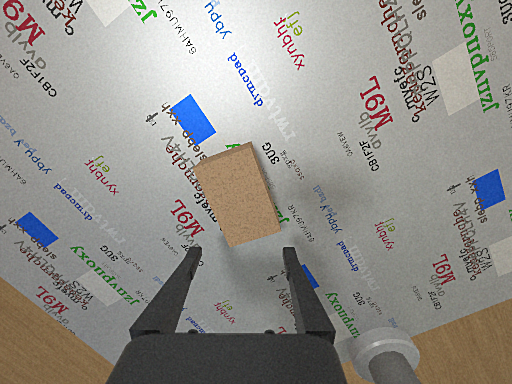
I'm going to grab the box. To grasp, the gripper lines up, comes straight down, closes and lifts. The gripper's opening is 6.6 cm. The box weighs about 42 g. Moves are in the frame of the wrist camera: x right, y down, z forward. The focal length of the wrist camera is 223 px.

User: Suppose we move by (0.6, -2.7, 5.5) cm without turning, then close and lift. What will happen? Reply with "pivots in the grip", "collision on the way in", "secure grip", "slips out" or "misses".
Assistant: secure grip

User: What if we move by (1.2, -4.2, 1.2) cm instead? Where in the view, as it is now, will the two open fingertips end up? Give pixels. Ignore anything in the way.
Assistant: (219, 198) and (294, 199)

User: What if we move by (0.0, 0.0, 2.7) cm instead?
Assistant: (208, 243) and (279, 243)

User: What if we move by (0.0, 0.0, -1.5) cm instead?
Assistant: (197, 255) and (284, 256)

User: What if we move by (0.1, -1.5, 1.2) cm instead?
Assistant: (206, 229) and (281, 230)
